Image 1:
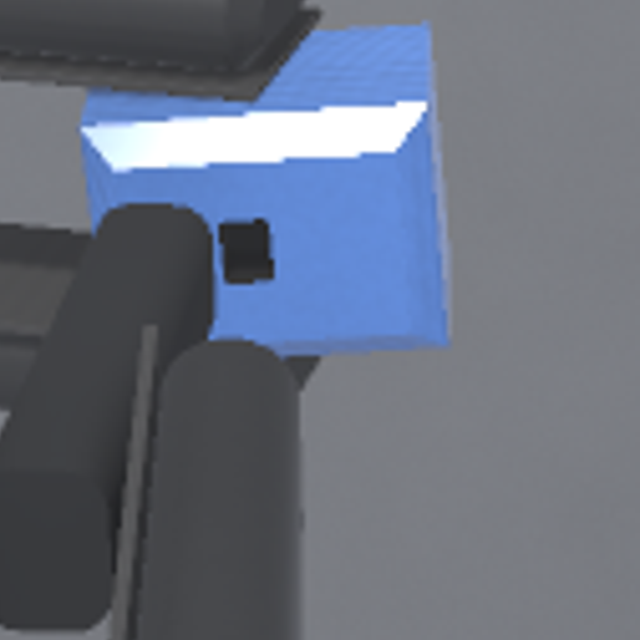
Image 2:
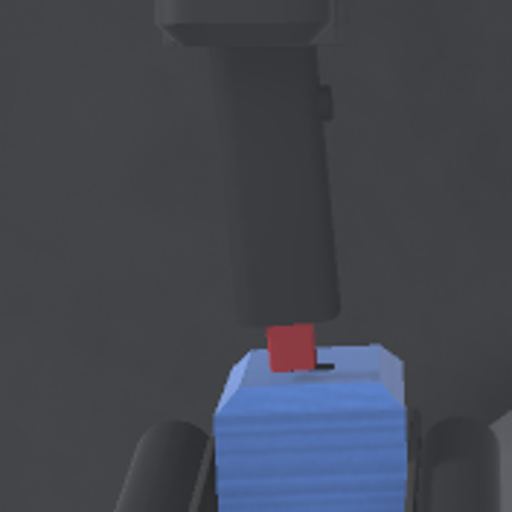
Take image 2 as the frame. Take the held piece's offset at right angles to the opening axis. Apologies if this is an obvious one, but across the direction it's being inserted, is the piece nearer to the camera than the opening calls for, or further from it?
nearer

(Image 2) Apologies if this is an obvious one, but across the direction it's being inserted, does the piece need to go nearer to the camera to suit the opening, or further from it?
further

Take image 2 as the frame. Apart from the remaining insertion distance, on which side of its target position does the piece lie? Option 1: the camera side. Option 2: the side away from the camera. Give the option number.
1

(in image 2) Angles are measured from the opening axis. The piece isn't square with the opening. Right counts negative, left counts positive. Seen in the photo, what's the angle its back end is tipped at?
3°

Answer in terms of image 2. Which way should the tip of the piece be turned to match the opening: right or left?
Left

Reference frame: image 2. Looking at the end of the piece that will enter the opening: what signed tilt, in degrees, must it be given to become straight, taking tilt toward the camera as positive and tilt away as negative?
4°

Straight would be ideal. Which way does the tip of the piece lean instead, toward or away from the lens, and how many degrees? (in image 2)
Away from the lens, 4°

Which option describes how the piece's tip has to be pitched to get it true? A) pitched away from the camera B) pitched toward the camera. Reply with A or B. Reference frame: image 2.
B

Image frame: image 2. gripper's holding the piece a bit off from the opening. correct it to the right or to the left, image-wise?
to the right
